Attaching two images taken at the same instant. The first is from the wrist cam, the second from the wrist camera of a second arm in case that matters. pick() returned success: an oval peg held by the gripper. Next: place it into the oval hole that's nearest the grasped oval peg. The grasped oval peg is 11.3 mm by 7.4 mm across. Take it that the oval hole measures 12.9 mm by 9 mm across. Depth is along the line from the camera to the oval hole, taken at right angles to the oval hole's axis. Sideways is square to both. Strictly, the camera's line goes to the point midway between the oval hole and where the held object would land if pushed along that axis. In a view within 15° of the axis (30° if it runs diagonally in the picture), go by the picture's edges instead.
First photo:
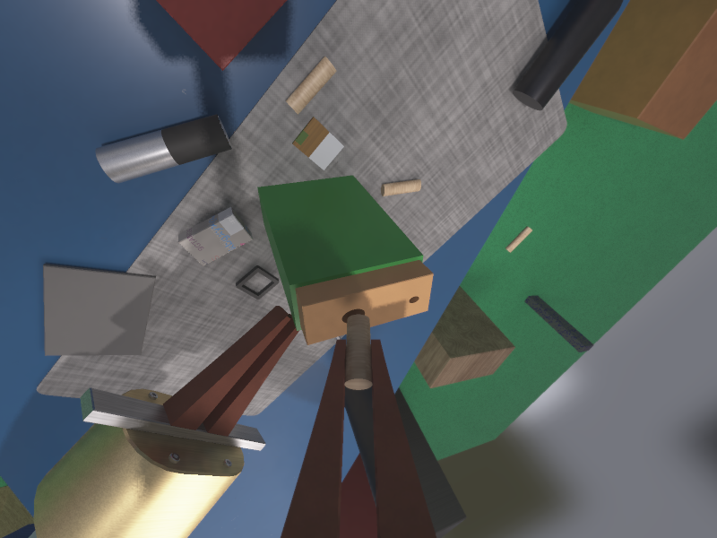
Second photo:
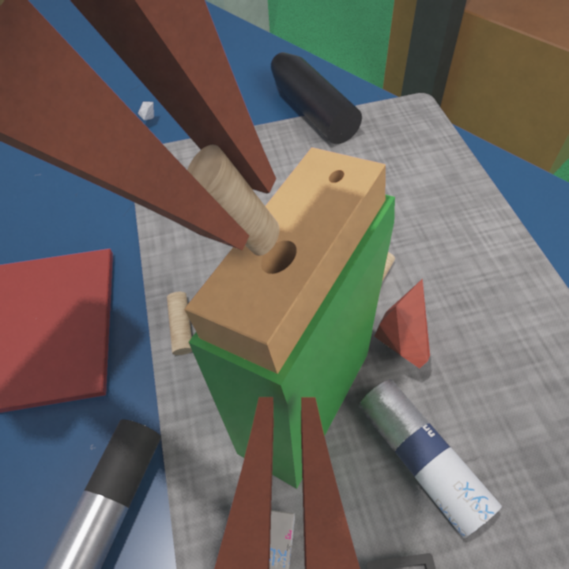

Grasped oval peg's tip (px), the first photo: x=358, y=319
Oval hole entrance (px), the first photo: x=353, y=316
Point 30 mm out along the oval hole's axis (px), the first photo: x=377, y=358
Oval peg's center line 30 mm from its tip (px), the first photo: x=358, y=370
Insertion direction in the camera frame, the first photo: [-0.37, -0.51, 0.77]
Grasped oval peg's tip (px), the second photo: x=264, y=236
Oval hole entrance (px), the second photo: x=279, y=256
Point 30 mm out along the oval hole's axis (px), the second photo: x=258, y=172
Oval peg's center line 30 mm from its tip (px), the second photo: x=217, y=184
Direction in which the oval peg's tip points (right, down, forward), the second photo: [0.30, 0.29, 0.91]
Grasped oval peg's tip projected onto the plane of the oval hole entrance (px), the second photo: x=269, y=253
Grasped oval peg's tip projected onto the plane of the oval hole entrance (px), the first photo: x=353, y=311

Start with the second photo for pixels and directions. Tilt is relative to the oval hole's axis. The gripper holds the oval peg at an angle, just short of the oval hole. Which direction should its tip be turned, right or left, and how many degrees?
Left, 13 degrees

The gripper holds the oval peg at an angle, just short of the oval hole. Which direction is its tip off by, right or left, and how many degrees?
Right, 13 degrees

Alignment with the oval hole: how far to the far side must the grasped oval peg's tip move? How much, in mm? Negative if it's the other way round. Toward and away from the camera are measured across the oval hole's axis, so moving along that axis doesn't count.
-2.2

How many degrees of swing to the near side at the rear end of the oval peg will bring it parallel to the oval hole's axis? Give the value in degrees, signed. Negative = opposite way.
-17

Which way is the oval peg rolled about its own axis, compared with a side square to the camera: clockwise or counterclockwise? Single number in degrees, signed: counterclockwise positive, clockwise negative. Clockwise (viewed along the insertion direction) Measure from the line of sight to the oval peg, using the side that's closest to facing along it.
26

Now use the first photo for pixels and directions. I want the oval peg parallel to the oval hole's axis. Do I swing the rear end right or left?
Right

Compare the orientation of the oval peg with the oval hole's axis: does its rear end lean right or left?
Left
